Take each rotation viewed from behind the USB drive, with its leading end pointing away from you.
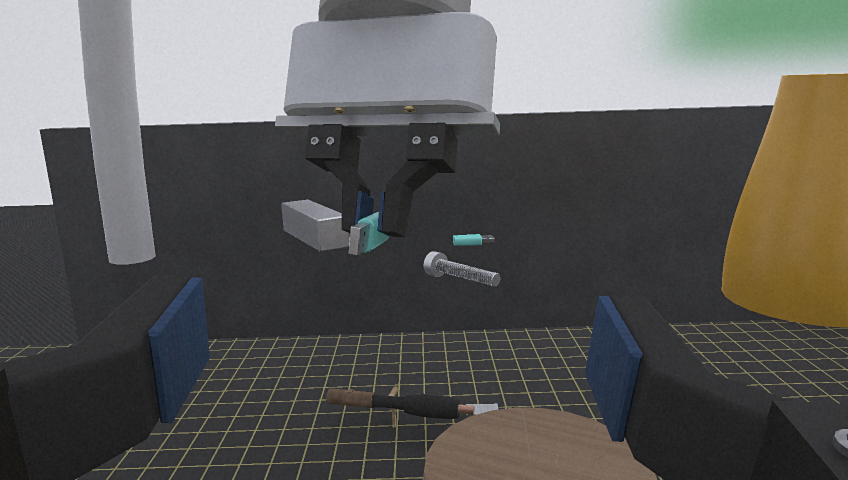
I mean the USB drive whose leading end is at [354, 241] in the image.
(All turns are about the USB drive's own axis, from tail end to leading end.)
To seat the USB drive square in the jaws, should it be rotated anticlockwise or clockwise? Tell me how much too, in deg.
clockwise, 9°
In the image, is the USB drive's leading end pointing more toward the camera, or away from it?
toward
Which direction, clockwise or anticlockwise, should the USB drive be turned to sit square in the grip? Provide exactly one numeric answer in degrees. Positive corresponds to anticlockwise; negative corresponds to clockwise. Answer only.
-9
